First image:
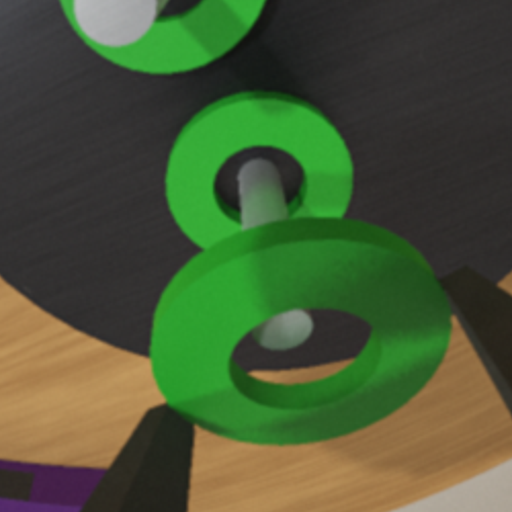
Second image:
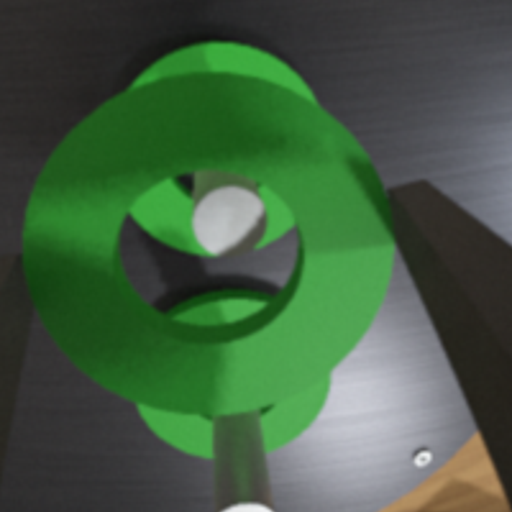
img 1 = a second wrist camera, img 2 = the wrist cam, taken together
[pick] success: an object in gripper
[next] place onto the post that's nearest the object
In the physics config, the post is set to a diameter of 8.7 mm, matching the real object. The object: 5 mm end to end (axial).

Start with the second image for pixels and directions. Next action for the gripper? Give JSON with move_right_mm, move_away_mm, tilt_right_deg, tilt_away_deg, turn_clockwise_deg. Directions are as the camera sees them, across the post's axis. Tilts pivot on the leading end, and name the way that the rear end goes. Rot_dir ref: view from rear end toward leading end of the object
{"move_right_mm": 2.8, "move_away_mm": -1.2, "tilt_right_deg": 0, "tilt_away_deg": 0, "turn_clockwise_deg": 0}
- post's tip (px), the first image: (282, 329)
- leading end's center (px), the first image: (300, 337)
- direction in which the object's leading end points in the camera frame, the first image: [-0.11, -0.44, 0.89]
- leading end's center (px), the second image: (208, 246)
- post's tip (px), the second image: (230, 222)
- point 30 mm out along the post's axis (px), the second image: (250, 344)
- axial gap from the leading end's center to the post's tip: 4.0 mm
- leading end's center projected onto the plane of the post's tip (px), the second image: (207, 234)
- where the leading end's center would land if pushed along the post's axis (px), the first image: (296, 317)

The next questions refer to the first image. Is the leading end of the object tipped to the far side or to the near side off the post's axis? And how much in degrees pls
0°
